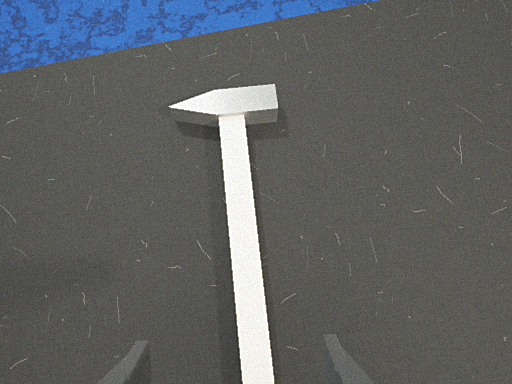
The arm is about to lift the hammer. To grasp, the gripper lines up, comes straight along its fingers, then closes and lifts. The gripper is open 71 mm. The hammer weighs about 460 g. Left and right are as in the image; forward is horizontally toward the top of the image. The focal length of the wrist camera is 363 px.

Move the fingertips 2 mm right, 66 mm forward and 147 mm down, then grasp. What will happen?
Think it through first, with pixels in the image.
Open fingertips: [208, 251] and [292, 248]
Their height above the table: 8 mm
Way in: clear.
The fingers overlap it by 16 mm from their tips.
Width at the pads: 25 mm
Once gripped, the pads press on it about 5° from head-on.
Weight: about 460 g
Center of mass: [235, 124]
That's more twist than the pads can resist.
Answer: It swings in the fingers, since they grip too far from its center of mass.
